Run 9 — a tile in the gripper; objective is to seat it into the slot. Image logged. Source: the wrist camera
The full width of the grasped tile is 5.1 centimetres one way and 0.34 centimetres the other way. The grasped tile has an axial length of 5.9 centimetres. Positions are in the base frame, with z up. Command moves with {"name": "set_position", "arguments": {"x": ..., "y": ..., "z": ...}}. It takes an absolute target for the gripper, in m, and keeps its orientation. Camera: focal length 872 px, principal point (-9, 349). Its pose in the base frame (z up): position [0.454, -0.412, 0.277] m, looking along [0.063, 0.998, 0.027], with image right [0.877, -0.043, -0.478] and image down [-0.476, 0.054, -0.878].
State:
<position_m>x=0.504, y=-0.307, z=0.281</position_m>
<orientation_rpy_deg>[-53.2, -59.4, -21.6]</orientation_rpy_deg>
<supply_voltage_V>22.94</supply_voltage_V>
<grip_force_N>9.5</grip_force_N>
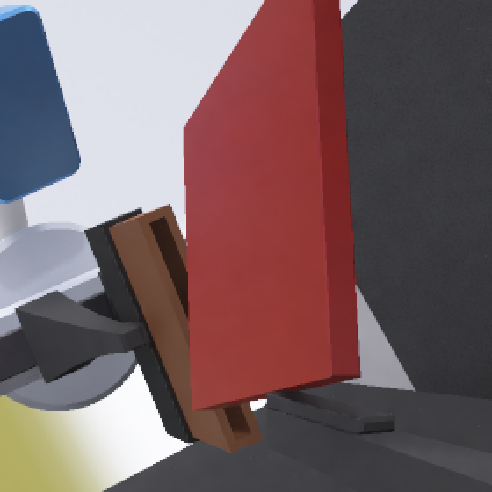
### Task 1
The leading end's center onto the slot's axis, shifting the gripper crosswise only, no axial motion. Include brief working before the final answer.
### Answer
Now at x=0.504, y=-0.307, z=0.281
Move by x=0.006, y=0.002, z=-0.017
x: 0.504 + 0.006 = 0.510
y: -0.307 + 0.002 = -0.305
z: 0.281 - 0.017 = 0.264
Final answer: {"name": "set_position", "arguments": {"x": 0.510, "y": -0.305, "z": 0.264}}
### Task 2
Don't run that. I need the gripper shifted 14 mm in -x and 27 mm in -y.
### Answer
{"name": "set_position", "arguments": {"x": 0.490, "y": -0.334, "z": 0.281}}
